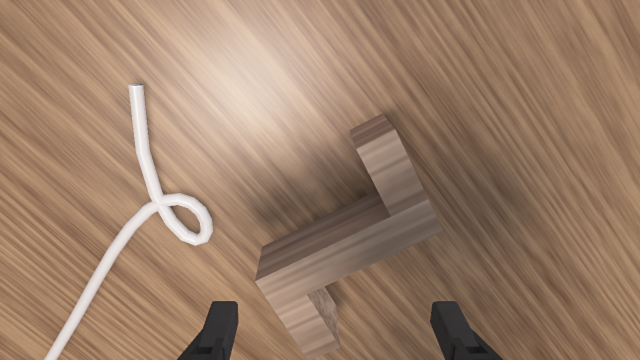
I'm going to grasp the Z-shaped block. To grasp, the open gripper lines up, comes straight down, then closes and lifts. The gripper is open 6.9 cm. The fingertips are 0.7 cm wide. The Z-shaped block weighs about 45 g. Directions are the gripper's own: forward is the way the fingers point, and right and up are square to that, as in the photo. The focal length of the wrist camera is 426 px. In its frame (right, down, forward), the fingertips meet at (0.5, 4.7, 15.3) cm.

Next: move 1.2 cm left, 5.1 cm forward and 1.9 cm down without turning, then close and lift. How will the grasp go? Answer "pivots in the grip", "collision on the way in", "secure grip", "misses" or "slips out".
secure grip

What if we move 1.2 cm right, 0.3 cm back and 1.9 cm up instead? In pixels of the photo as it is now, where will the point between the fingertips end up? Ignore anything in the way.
(372, 272)

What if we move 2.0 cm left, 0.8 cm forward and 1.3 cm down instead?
(281, 327)

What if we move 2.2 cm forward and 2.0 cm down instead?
(329, 318)

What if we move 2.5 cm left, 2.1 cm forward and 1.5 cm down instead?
(271, 309)

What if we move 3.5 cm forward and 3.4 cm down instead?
(328, 324)

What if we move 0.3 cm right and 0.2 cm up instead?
(343, 307)
